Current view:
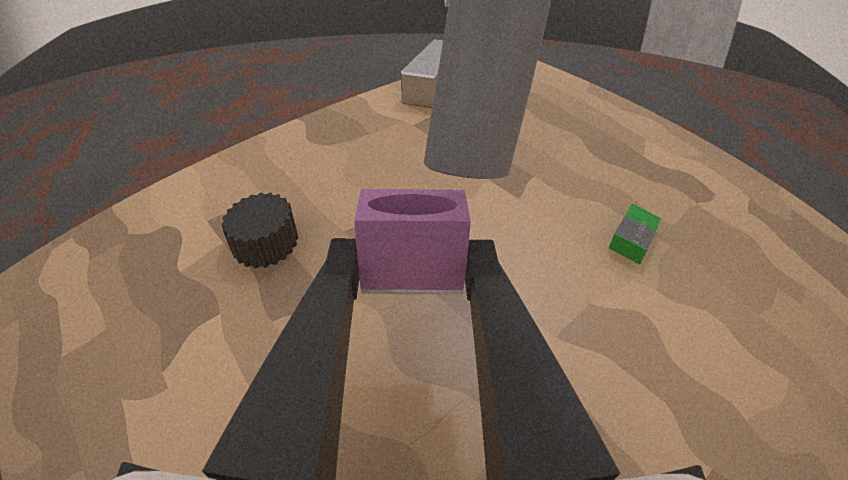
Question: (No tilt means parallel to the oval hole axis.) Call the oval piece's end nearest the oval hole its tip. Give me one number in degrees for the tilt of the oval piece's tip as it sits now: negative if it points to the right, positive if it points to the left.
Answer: +7°
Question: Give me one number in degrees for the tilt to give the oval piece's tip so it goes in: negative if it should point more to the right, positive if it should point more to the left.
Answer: -7°
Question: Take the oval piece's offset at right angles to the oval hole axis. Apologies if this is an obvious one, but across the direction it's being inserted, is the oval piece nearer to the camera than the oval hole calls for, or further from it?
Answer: further
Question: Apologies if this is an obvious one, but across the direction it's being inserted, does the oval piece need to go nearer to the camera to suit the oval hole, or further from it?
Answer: nearer
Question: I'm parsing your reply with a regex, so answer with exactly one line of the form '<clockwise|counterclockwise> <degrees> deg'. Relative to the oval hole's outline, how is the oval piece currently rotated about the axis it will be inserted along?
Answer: counterclockwise 3 deg
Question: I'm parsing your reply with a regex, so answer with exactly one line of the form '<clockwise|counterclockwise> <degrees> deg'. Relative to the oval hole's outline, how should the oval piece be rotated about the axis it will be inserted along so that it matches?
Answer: clockwise 3 deg
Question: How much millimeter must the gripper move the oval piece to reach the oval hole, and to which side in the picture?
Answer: 13 mm to the left
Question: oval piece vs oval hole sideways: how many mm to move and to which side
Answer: 13 mm, left
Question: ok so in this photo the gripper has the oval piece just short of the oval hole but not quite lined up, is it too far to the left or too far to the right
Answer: too far to the right
